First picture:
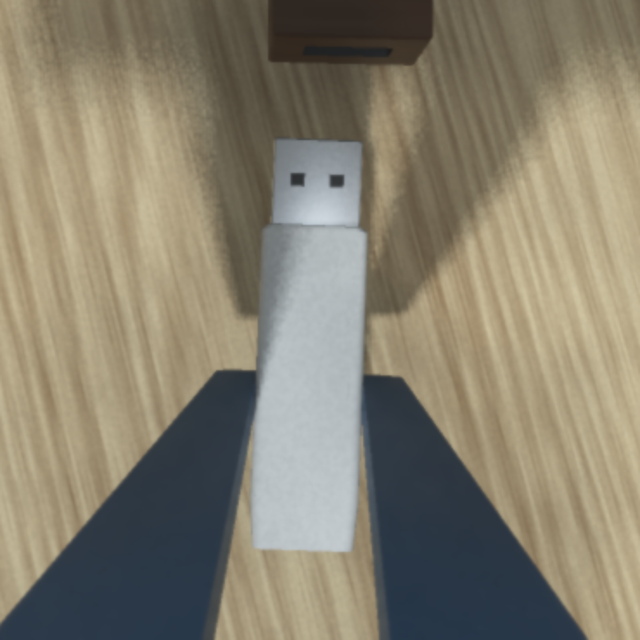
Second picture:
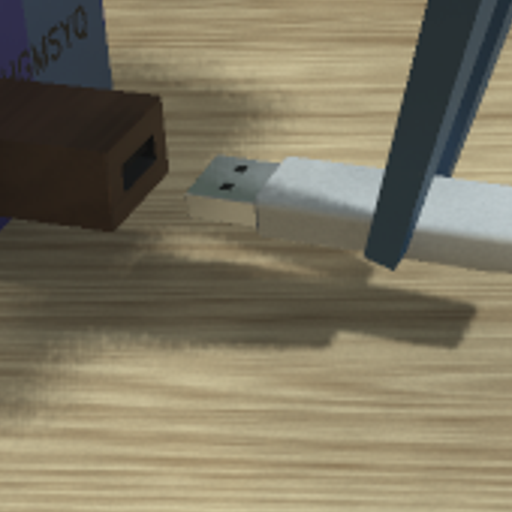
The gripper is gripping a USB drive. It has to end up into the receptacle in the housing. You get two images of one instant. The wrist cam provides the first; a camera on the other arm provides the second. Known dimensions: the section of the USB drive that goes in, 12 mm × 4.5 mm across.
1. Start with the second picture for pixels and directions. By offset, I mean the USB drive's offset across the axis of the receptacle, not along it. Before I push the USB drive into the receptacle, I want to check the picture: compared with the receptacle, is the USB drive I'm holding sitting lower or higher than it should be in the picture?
lower

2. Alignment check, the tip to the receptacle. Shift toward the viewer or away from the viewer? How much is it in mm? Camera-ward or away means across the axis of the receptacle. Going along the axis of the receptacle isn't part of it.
away, 3.3 mm

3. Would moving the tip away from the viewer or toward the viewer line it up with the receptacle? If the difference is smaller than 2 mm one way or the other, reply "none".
away

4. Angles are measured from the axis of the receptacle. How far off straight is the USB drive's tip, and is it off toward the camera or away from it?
2°, away from the camera

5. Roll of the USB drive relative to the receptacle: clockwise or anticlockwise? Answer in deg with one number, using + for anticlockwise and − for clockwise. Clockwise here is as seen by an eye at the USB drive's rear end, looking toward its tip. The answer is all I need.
5

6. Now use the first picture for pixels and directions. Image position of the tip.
[318, 141]

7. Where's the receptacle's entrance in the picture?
[347, 51]

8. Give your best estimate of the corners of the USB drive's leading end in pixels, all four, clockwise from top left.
[274, 136], [363, 140], [361, 146], [275, 143]

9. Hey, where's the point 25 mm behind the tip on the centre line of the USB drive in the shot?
[311, 324]

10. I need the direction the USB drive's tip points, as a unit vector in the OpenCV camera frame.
[0.04, -0.99, 0.11]

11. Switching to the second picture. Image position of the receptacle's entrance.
[139, 163]

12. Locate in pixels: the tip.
[202, 185]

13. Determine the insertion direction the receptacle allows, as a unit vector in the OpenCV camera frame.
[-0.93, -0.17, 0.31]

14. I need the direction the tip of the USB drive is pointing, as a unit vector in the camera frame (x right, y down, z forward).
[-0.92, -0.19, 0.34]

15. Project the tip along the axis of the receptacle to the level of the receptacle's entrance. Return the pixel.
[128, 176]

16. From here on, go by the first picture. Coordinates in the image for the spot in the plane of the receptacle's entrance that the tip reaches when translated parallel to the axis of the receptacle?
[318, 51]

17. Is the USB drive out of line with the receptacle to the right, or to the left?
left
